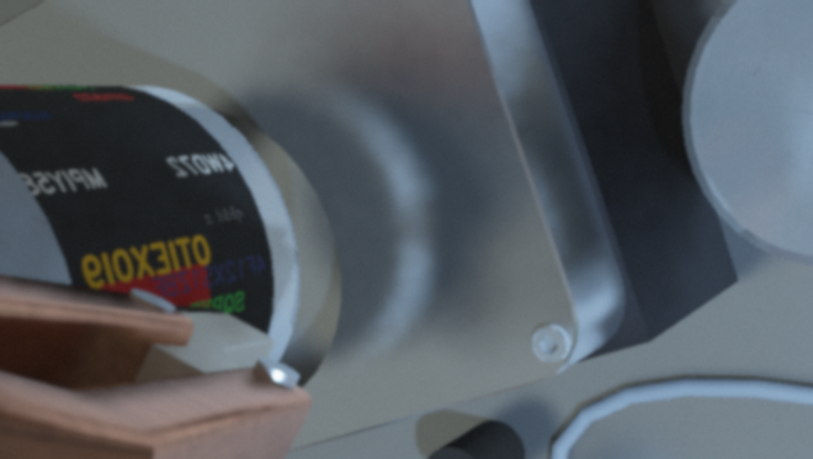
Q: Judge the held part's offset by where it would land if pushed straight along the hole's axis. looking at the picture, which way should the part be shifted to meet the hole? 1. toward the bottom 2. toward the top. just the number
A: 1
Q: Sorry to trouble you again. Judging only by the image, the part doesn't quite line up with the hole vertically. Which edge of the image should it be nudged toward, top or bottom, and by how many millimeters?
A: Bottom, 3.3 mm
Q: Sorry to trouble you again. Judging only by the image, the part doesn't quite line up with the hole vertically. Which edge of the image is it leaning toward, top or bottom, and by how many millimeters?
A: Top, 3.3 mm
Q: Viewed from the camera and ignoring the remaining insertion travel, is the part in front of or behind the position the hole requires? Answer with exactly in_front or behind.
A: in_front
